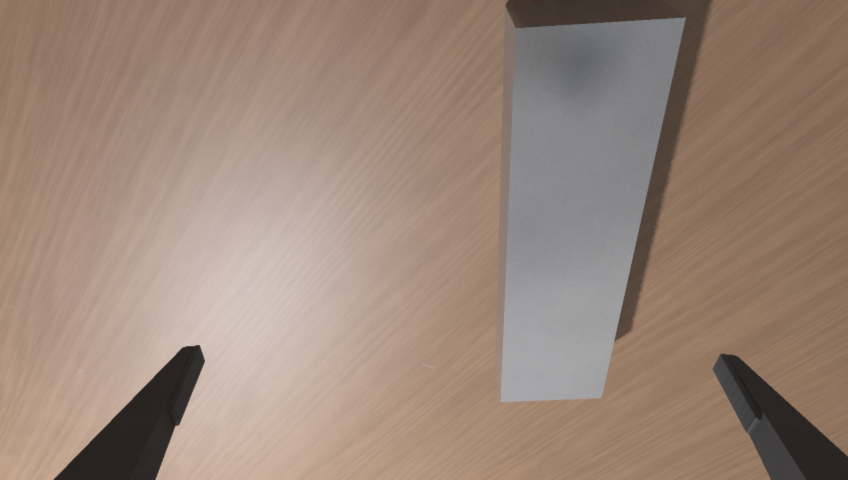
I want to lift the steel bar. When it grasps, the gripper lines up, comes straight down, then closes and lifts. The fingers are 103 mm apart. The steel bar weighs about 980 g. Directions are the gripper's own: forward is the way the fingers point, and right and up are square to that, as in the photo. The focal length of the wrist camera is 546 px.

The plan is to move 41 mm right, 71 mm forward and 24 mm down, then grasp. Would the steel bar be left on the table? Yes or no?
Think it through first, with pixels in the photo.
Open fingertips: (411, 237) and (720, 243)
Their height above the table: 13 mm
Way in: clear.
The fingers overlap it by 8 mm from their tips.
Width at the pads: 41 mm
Once gripped, the pads press on it about 5° from head-on.
Weight: about 980 g
Center of mass: (562, 239), 3 mm horizontally from the middle of where it's gripped
The pads can hold that.
Answer: No
